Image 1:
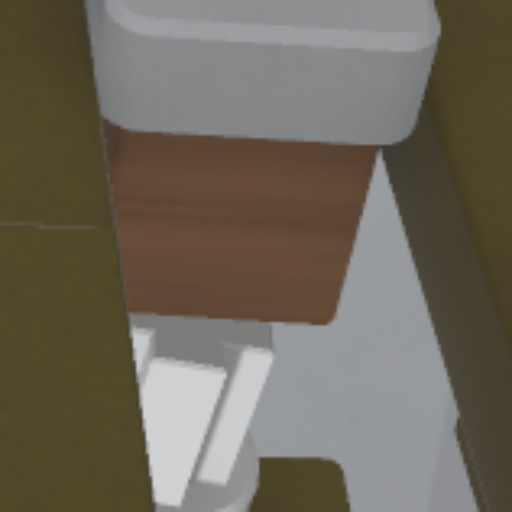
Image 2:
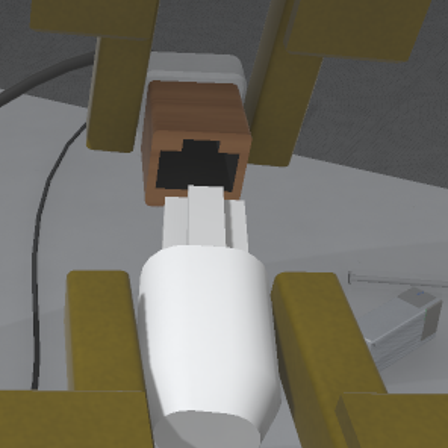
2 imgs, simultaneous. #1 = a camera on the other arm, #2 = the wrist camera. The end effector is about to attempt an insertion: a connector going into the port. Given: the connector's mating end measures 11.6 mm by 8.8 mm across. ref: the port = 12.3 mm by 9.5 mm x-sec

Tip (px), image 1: (187, 301)
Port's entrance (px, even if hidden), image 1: (202, 231)
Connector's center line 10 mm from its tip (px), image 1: (156, 395)
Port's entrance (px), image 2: (196, 171)
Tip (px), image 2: (202, 215)
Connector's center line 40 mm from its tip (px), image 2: (205, 420)
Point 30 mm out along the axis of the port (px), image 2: (217, 299)
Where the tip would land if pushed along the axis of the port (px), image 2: (197, 181)
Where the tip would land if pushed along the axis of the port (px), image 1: (205, 209)
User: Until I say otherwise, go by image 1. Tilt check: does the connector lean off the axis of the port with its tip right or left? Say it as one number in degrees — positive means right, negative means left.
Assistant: +4.8
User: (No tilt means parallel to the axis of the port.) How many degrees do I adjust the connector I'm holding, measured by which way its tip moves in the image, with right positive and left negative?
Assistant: -4.8°
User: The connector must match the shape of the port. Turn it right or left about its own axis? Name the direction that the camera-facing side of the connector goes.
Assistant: Right
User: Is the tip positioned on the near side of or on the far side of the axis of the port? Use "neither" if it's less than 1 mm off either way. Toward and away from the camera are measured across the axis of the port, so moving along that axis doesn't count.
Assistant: Far side
